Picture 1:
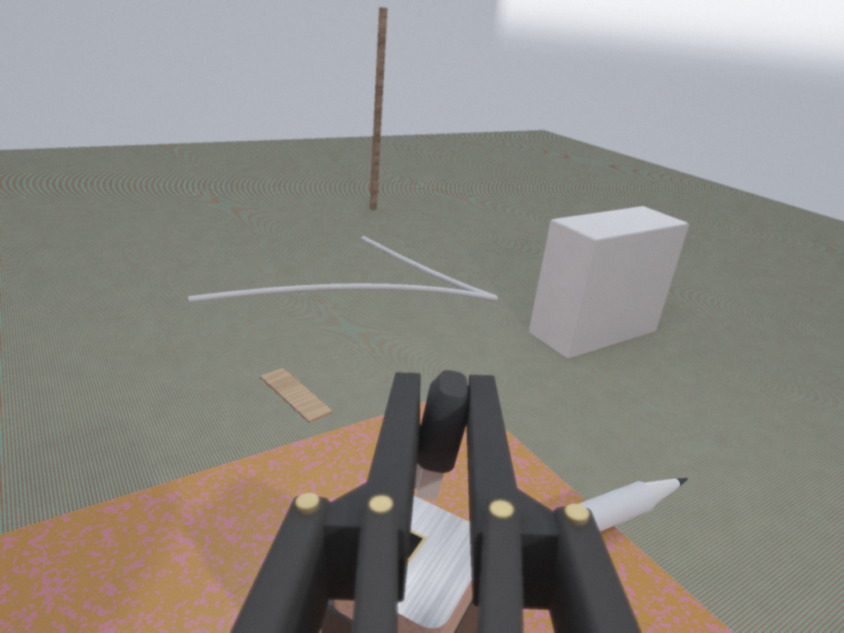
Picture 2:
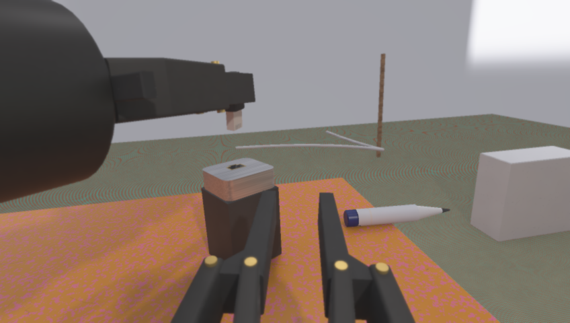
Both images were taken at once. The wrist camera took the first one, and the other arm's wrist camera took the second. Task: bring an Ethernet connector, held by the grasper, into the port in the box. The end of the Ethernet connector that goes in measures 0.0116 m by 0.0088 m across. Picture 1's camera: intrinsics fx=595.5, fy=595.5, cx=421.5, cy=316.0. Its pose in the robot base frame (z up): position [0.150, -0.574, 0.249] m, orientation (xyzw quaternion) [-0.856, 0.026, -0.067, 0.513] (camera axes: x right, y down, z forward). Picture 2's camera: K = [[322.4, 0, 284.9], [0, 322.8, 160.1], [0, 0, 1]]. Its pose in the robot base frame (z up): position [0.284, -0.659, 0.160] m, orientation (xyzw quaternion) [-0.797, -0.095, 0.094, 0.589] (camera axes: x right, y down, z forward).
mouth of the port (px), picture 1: (406, 545)
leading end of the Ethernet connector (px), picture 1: (427, 485)
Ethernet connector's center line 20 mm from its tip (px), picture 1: (438, 439)
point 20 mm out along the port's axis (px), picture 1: (410, 503)
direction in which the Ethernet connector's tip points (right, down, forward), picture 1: [-0.17, 0.83, 0.53]
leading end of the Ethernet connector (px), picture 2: (234, 128)
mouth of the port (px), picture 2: (236, 166)
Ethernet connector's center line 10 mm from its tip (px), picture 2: (234, 115)
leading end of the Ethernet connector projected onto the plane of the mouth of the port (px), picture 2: (238, 168)
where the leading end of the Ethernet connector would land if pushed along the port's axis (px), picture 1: (418, 556)

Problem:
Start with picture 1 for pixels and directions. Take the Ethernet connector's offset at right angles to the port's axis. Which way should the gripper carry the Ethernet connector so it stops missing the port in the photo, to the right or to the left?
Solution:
It should carry it to the left.

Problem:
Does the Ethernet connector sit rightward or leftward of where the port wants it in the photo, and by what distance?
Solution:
Rightward, 4.7 mm

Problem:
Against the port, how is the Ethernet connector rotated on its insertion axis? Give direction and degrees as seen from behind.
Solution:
Anticlockwise 26°

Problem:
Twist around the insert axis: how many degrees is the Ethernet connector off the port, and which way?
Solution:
26°, counterclockwise

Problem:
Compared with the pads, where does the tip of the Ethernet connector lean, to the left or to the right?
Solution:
left

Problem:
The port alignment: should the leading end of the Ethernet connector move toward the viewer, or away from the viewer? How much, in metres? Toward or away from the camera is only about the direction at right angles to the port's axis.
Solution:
0.0039 m away

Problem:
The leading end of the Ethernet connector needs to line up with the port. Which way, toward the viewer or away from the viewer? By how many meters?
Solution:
0.0039 m away

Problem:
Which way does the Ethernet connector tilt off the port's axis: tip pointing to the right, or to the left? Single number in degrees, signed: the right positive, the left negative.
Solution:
-5

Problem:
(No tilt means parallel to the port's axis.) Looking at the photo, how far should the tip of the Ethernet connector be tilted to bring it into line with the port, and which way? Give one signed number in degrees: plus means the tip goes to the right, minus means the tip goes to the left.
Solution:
5°

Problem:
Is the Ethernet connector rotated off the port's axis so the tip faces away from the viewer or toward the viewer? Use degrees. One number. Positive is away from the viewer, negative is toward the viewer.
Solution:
+4

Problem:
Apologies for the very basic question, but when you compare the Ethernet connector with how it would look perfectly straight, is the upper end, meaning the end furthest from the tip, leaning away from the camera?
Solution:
No
